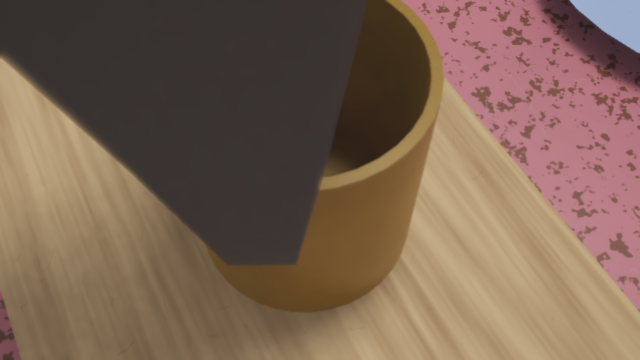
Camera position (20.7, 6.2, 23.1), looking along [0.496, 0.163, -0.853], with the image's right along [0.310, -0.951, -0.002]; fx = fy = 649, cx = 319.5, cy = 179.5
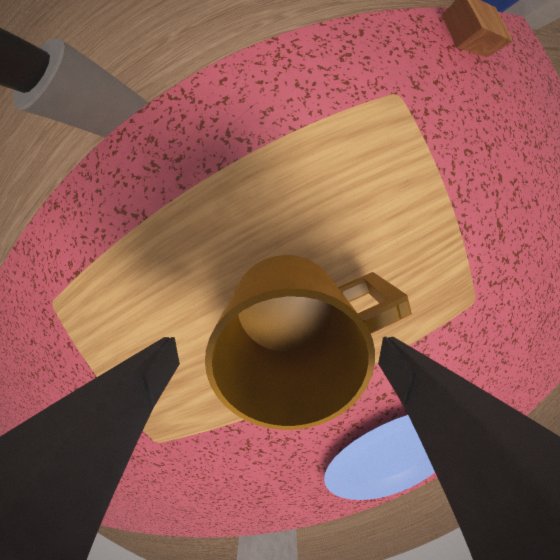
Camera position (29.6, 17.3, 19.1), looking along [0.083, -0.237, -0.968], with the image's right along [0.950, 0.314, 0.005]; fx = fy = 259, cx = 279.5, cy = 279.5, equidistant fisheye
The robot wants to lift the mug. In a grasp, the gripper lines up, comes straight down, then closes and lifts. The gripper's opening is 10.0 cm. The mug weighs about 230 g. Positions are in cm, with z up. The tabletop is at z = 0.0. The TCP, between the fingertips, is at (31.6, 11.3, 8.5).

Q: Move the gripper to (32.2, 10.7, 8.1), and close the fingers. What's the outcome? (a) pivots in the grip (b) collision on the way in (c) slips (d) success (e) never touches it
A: d

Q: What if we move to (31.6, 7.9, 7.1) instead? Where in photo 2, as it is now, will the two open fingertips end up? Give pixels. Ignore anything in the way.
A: (178, 383) and (346, 386)

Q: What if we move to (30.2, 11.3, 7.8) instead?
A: (160, 335) and (353, 337)

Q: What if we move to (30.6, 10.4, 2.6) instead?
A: (191, 315) and (332, 316)

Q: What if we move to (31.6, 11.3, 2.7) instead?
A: (206, 309) and (350, 309)
